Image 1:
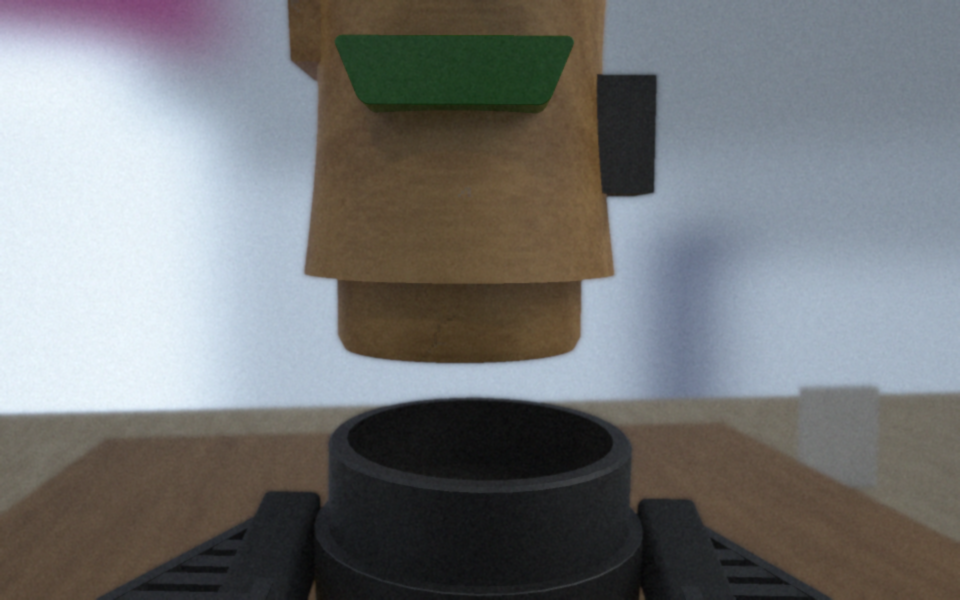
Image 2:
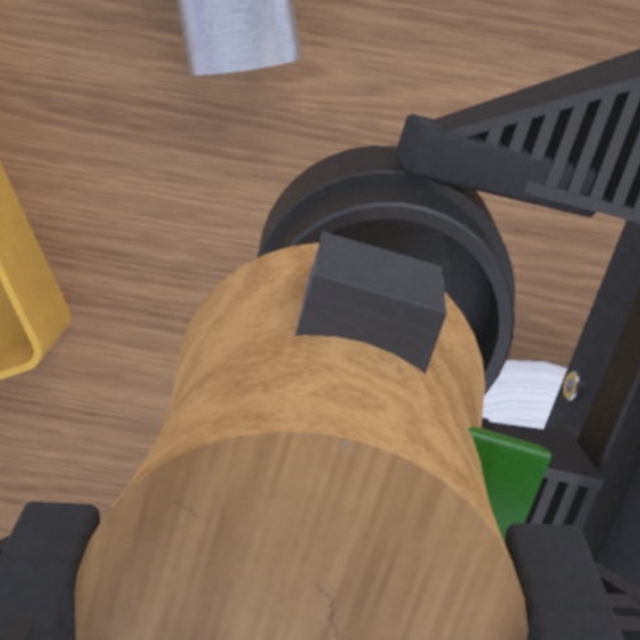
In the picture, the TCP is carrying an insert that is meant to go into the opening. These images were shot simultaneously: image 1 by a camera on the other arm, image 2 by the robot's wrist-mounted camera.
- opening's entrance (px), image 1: (480, 434)
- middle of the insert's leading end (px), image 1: (459, 345)
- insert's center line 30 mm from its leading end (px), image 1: (460, 78)
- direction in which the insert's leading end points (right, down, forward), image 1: [0.00, 1.00, 0.09]
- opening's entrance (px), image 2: (386, 326)
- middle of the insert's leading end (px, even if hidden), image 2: (333, 358)
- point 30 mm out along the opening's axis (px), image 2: (400, 441)
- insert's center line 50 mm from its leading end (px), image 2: (298, 626)
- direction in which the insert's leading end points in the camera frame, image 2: [0.07, -0.32, 0.95]
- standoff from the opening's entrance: 9 mm
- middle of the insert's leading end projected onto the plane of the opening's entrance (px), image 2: (333, 331)
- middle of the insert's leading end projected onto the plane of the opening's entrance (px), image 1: (458, 417)

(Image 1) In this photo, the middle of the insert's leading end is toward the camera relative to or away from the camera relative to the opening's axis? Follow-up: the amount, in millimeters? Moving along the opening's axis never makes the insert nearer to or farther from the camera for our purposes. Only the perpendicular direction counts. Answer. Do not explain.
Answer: away, 6 mm

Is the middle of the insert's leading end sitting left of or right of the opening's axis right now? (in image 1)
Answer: left

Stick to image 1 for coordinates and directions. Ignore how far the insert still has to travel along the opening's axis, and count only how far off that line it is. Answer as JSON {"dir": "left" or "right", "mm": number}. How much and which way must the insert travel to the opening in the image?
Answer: {"dir": "right", "mm": 2}

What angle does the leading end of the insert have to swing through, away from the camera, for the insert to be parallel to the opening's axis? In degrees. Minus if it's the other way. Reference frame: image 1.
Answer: 3

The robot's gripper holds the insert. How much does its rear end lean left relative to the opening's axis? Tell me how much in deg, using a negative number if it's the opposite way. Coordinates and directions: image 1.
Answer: 1

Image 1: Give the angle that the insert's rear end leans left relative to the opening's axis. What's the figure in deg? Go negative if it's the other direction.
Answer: 1

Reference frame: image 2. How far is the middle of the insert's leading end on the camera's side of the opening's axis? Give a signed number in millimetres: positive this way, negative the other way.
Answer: 0
